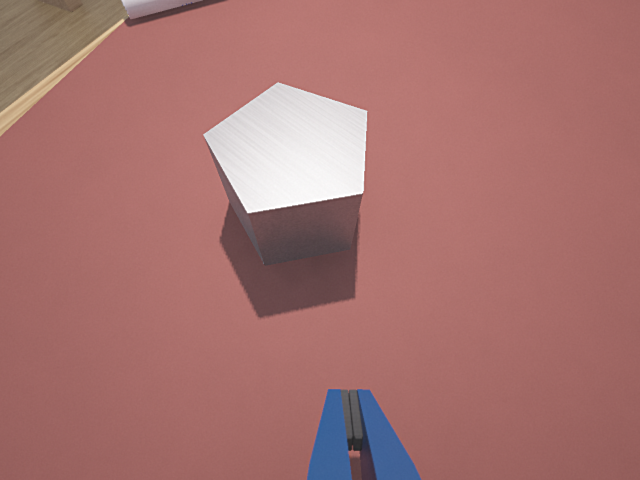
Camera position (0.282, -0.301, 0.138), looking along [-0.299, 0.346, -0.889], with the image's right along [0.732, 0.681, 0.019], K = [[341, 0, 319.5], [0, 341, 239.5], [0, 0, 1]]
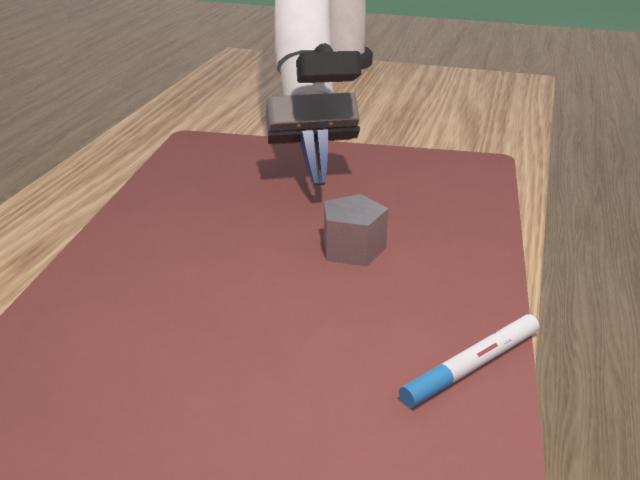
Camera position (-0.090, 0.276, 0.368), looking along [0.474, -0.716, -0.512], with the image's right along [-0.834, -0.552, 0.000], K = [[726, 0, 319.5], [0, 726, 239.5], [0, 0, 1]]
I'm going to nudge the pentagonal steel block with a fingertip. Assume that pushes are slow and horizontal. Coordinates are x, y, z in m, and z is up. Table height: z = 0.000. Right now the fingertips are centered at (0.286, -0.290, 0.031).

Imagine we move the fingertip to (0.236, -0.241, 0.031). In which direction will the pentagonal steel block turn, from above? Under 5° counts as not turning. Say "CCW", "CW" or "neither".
CCW

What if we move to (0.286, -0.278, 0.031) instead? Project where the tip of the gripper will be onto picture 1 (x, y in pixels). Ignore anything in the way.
(374, 363)
